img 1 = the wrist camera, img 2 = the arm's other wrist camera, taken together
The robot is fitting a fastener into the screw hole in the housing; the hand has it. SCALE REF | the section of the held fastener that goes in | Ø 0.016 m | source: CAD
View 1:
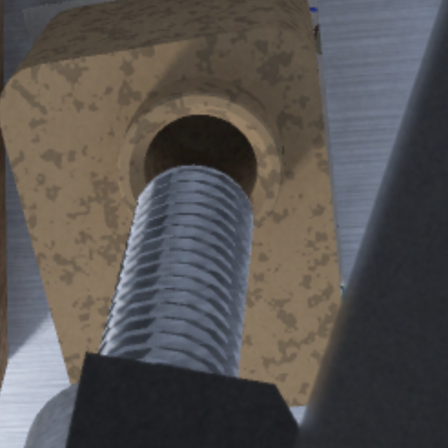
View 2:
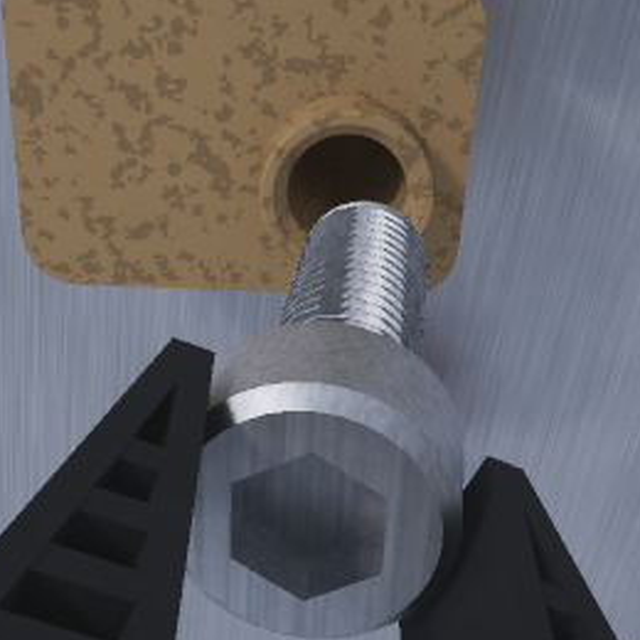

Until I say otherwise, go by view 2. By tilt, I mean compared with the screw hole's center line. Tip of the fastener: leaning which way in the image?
Right
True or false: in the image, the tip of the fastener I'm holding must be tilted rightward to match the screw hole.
False
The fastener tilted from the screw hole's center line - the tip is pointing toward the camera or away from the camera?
away
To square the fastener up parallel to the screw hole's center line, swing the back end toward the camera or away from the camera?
away
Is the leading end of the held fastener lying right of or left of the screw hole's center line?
right
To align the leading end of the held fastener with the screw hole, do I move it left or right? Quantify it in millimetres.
1.4 mm left
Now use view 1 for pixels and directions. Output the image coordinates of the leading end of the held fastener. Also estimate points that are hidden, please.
(194, 216)
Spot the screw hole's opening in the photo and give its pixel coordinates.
(199, 175)
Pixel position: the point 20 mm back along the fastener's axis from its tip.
(178, 306)
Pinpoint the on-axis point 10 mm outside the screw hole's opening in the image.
(195, 202)
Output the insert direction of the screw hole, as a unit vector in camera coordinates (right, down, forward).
[0.08, -0.56, 0.82]
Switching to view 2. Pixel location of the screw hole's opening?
(347, 197)
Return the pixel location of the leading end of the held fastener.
(365, 258)
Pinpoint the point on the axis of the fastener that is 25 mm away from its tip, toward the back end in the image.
(347, 343)
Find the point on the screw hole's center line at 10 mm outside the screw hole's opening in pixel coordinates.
(350, 226)
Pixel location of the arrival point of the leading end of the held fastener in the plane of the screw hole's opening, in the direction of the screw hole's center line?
(358, 202)
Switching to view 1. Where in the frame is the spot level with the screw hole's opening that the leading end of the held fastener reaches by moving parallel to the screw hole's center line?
(202, 165)
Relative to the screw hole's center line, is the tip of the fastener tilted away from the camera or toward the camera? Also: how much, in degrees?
8 deg toward
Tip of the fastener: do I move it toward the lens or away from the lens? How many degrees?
Away from the lens, 8°
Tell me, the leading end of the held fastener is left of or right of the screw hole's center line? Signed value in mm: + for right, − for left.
0.1
